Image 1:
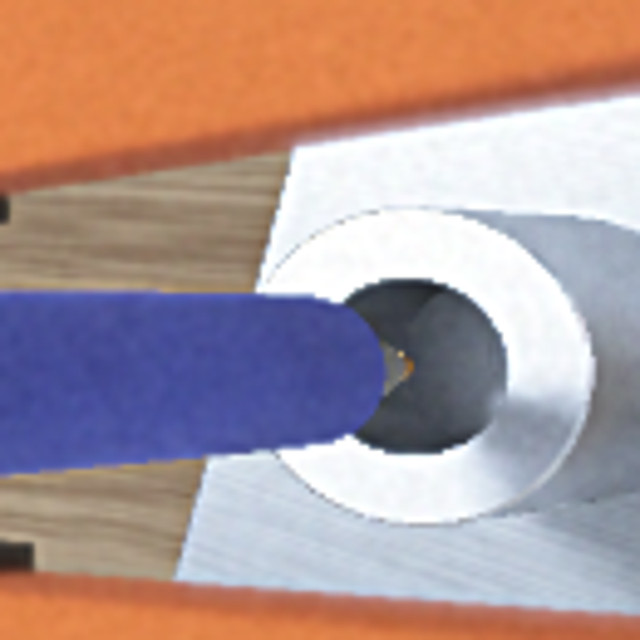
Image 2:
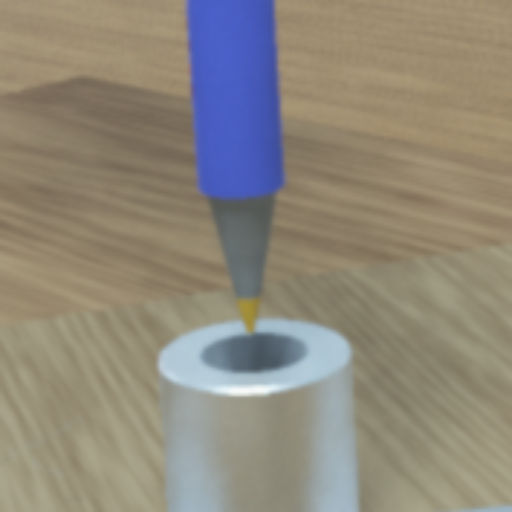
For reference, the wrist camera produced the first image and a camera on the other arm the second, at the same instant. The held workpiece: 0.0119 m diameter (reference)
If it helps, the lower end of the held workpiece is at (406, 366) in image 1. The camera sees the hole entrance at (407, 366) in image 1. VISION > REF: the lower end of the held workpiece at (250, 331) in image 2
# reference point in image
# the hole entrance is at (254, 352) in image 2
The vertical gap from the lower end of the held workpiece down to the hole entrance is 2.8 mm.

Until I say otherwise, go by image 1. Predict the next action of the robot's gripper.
It's lined up and straight, so slide it straight in.
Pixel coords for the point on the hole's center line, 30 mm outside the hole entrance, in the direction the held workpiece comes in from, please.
(255, 374)
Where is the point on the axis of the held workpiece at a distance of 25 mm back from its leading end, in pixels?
(279, 371)
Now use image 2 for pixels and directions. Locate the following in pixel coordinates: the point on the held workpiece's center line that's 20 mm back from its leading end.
(241, 192)
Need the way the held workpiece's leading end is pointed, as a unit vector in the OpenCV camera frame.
[0.06, 0.99, 0.15]
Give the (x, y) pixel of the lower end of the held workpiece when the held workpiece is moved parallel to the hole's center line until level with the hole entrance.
(251, 350)
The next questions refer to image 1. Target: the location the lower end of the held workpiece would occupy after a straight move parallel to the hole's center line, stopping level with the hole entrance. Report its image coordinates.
(419, 365)
